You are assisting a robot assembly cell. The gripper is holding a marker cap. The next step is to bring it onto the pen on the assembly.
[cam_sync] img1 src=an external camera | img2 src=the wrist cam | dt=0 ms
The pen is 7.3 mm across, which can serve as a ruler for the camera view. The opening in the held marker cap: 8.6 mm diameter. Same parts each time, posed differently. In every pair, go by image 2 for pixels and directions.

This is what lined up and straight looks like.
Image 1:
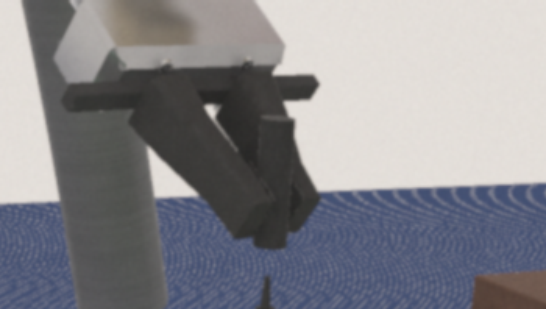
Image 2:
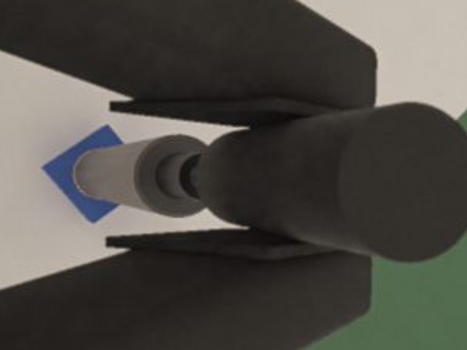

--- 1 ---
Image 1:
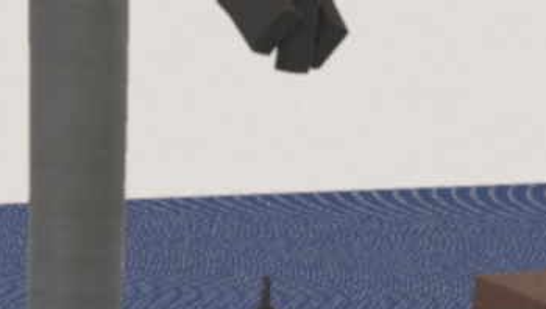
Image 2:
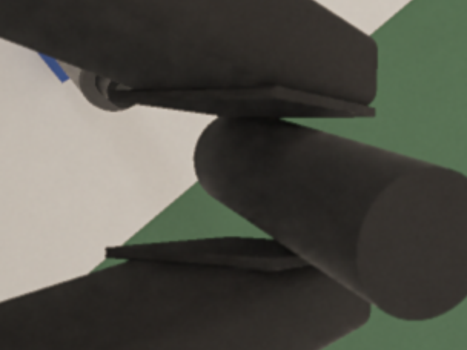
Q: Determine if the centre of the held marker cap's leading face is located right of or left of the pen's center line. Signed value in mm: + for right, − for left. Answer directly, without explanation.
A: 1.8
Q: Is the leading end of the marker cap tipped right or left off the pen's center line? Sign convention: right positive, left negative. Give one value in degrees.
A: -2
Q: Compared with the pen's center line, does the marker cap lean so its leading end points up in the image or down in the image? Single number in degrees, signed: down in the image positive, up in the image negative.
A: 3
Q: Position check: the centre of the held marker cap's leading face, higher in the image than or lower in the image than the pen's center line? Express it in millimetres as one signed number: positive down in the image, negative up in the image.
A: -2.7
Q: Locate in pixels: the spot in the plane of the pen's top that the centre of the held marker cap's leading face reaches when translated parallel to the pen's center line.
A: [142, 84]

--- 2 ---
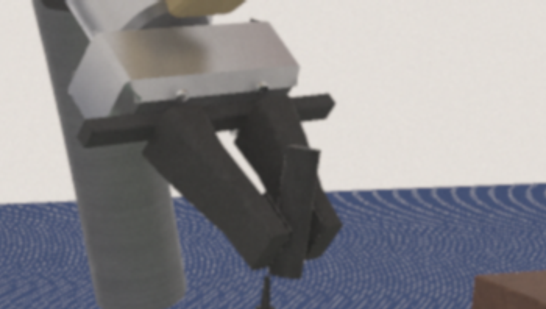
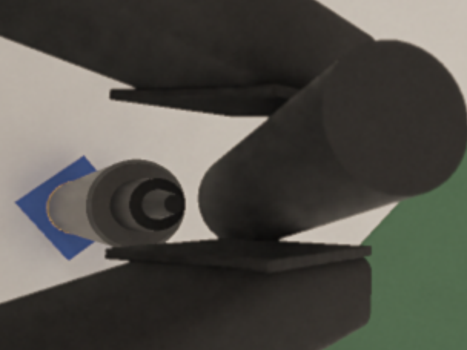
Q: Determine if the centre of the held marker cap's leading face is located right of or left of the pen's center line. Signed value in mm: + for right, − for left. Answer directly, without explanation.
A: 7.7
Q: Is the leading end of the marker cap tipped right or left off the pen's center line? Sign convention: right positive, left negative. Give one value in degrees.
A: 1
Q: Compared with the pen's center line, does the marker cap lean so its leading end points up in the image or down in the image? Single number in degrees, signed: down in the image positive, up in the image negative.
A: 7
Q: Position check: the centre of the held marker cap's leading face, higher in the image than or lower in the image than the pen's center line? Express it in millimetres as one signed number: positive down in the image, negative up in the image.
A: -0.5
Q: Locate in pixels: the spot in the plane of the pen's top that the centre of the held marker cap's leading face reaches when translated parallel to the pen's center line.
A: [243, 199]
